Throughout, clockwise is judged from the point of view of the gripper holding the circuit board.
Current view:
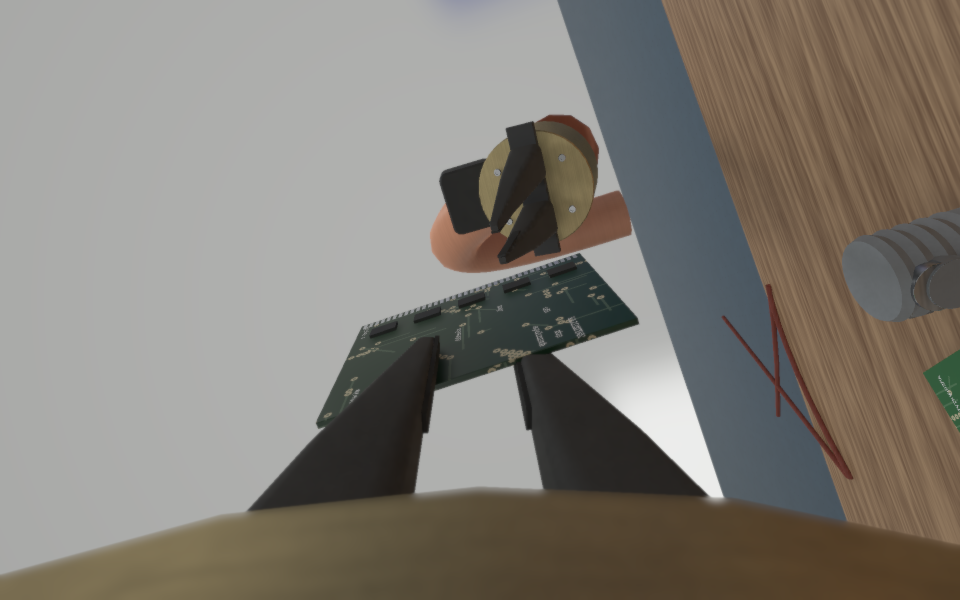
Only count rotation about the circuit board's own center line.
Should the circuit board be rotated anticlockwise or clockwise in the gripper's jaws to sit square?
Clockwise
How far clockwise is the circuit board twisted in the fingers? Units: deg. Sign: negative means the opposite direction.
-18
